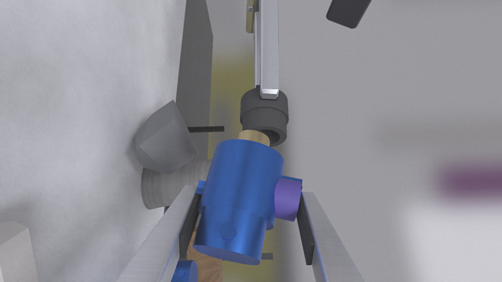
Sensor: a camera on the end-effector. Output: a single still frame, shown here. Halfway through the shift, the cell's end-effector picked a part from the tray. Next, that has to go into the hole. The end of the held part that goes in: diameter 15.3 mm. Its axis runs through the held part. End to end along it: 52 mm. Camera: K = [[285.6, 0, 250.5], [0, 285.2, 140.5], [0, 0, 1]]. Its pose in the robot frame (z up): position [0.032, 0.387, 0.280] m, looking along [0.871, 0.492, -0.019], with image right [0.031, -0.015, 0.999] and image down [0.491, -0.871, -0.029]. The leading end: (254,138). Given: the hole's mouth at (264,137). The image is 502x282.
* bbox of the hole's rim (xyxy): [248, 129, 280, 145]
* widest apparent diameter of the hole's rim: 32 px
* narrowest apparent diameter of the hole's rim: 16 px
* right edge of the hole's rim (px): (280,137)
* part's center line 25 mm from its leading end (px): (242,188)
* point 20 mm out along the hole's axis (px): (264,171)
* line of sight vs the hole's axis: 60°
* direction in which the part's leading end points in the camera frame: [0.20, -0.86, 0.48]
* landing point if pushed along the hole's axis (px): (254,117)
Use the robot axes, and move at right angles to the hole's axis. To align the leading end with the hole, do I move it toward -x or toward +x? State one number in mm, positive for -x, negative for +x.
-19.2
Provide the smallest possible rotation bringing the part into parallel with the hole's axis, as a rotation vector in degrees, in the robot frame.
[-11, 0, 0]
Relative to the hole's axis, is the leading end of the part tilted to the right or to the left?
right
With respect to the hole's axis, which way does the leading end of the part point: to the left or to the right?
right
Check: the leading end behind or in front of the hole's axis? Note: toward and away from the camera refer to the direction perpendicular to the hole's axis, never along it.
in front
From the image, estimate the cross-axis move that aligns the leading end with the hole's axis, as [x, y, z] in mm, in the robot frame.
[19.2, -0.2, 5.1]
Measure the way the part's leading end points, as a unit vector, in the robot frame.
[0.00, 0.98, 0.22]
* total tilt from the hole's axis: 11°
